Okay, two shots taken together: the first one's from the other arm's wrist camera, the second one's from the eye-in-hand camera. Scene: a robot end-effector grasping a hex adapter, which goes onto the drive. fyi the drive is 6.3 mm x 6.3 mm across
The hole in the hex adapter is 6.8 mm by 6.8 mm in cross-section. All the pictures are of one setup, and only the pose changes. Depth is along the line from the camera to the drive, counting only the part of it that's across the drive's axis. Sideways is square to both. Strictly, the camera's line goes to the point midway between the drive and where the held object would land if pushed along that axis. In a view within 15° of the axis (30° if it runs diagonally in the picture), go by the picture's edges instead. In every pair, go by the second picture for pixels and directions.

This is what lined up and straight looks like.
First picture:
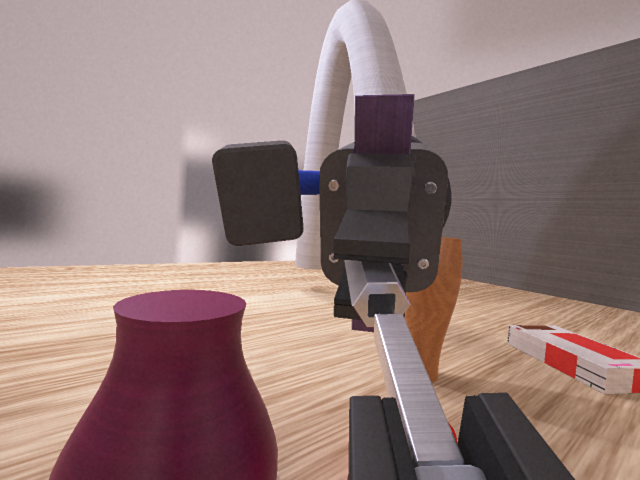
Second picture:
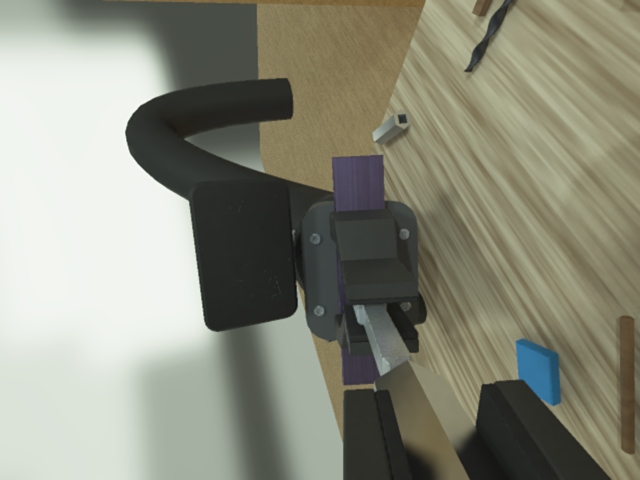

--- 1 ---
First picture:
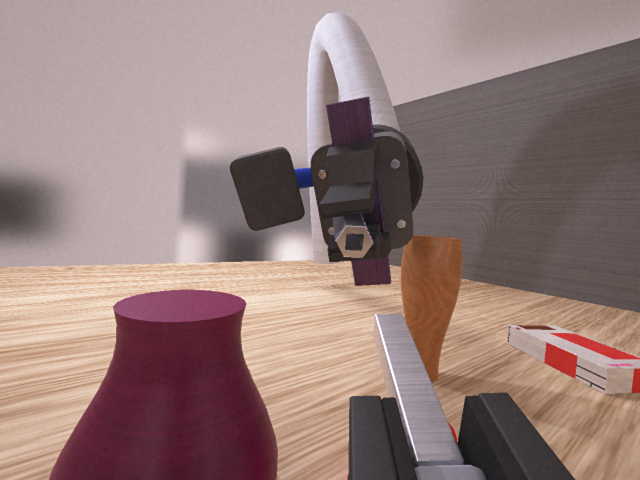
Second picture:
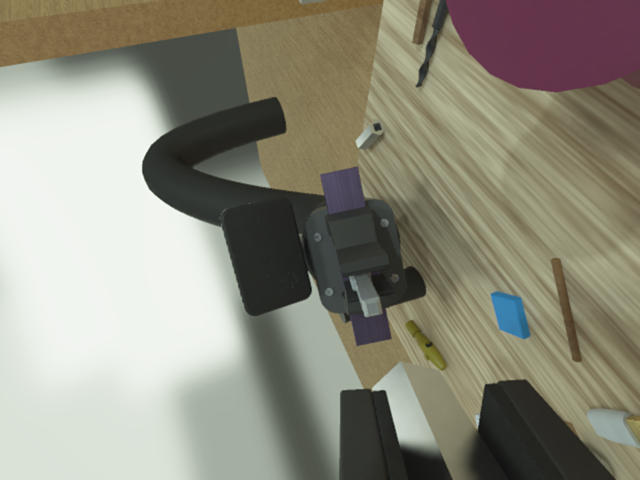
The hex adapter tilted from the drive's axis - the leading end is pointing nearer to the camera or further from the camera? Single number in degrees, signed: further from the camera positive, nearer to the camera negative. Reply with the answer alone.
0
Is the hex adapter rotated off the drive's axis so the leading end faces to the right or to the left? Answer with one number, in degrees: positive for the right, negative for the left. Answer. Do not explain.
0
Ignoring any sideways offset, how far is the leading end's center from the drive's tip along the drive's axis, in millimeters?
52.3 mm

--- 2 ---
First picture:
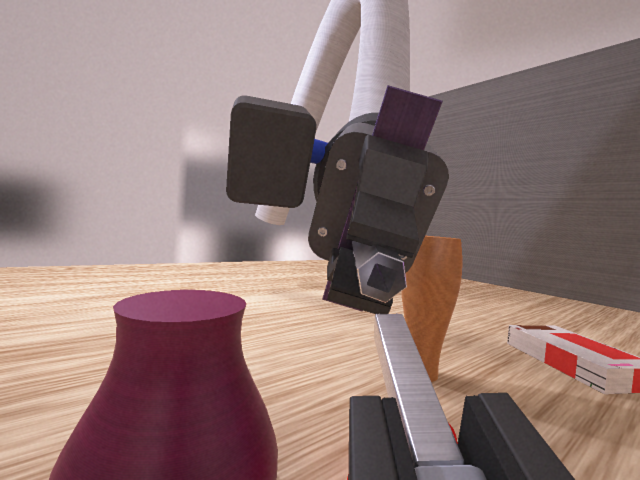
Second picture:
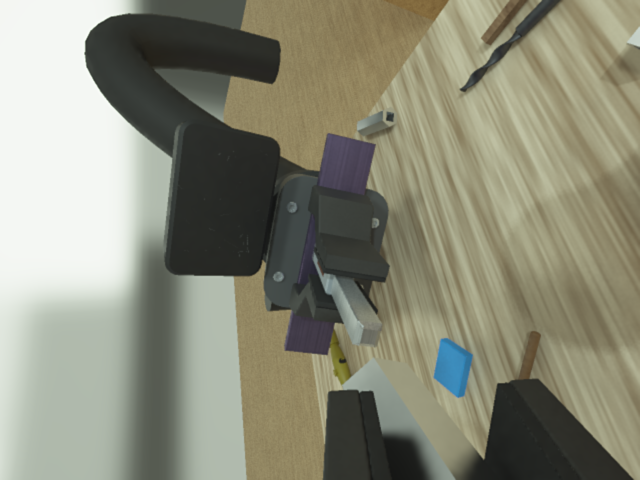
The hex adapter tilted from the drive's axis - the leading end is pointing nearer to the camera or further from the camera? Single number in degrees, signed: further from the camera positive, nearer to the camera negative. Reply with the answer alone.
-8
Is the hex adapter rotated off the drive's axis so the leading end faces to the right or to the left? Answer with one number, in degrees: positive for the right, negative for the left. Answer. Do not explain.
-5
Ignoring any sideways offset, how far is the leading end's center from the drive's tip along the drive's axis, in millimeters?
16.6 mm

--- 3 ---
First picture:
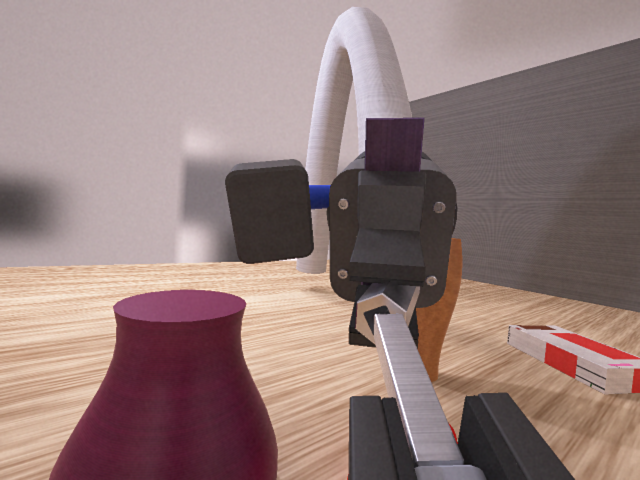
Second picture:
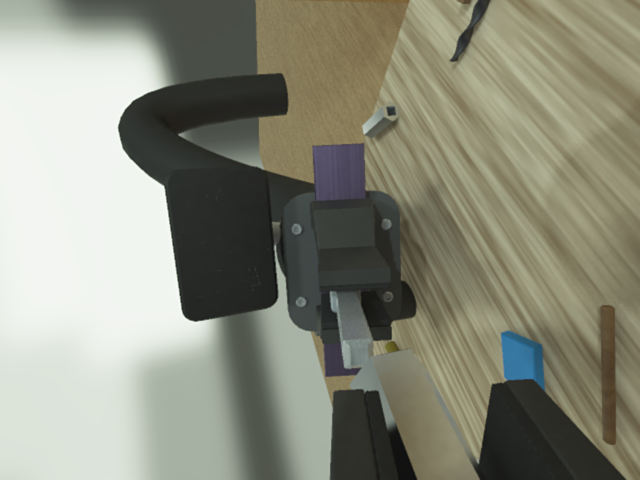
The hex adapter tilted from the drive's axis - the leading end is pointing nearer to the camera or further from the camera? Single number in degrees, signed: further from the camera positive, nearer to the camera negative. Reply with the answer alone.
-24
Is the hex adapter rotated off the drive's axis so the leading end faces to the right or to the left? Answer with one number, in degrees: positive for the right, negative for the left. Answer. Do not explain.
-4
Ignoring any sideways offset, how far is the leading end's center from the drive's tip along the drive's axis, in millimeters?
7.4 mm

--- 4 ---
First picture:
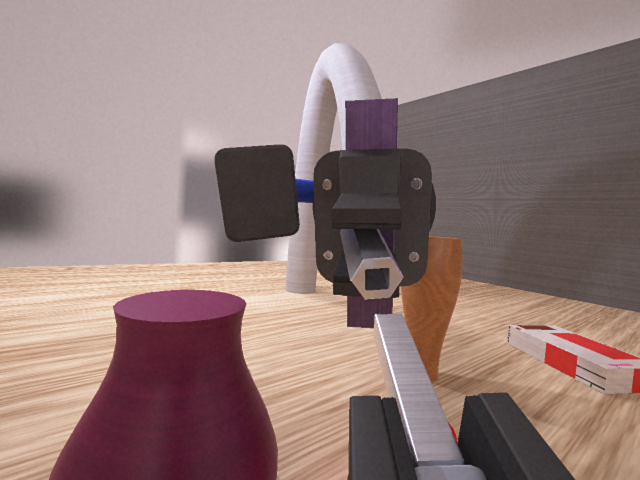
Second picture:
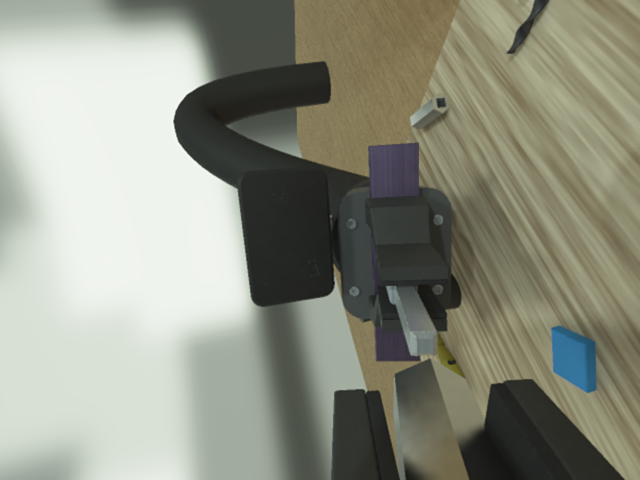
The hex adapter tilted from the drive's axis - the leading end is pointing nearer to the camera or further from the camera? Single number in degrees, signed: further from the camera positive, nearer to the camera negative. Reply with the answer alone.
2
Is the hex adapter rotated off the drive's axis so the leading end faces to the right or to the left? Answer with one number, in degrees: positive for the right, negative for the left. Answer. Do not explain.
2
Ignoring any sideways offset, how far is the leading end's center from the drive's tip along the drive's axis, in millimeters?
16.5 mm

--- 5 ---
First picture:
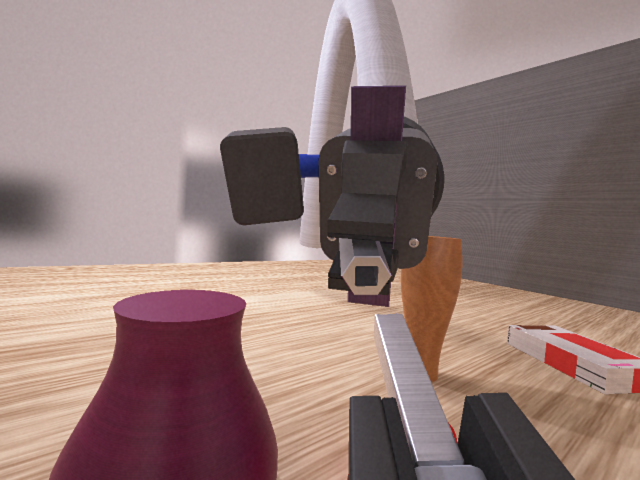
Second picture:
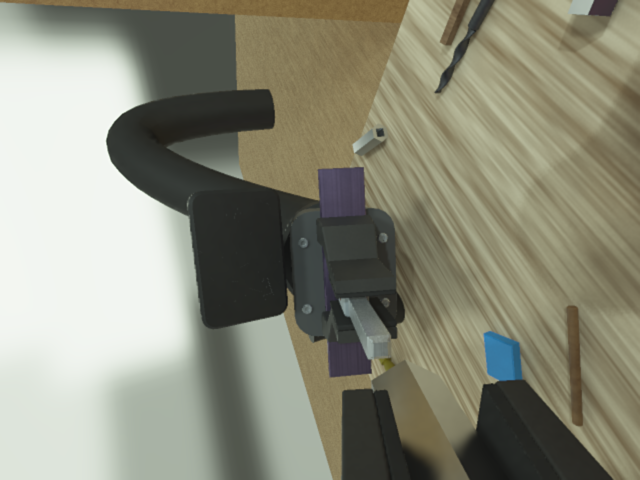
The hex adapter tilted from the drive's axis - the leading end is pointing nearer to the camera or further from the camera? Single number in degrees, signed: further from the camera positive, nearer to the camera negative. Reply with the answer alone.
-1
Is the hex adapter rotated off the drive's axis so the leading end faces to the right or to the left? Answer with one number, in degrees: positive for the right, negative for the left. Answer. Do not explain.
3
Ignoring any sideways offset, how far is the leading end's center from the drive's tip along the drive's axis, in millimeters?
22.3 mm
